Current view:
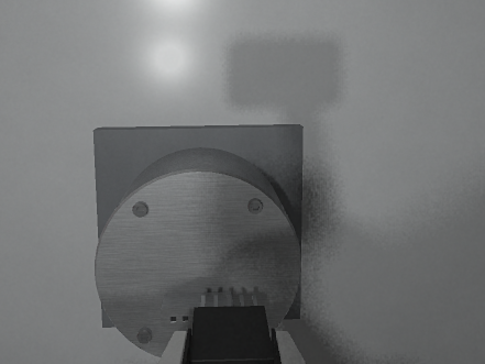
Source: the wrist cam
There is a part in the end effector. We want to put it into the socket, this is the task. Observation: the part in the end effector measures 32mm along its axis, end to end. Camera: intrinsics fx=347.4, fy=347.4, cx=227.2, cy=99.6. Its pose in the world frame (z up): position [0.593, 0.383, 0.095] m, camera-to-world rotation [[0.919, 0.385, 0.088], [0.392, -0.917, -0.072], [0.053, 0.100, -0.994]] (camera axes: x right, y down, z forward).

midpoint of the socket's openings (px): (197, 318)
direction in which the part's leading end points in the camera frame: [-0.03, -0.15, 0.99]
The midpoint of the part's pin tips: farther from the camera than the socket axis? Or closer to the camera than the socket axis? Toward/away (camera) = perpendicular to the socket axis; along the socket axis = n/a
closer
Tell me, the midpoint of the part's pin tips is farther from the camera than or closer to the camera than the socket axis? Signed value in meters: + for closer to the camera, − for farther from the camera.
0.014
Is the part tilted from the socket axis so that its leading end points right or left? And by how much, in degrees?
1.4° right
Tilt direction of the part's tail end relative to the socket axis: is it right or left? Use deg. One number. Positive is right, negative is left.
-1.4
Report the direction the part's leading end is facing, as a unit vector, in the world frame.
[0.00, 0.05, -1.00]
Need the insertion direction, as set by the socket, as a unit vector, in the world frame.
[0.00, 0.00, -1.00]
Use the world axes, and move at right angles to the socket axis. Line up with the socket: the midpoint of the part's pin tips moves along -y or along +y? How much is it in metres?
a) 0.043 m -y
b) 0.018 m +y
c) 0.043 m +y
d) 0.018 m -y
d
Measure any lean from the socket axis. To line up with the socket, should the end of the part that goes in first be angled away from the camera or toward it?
away
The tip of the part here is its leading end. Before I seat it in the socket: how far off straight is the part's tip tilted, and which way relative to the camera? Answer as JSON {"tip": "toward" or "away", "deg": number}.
{"tip": "toward", "deg": 2.6}
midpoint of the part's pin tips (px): (228, 296)
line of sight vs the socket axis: 37.9°
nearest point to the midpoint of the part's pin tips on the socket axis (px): (196, 330)
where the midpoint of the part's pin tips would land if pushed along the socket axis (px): (227, 286)
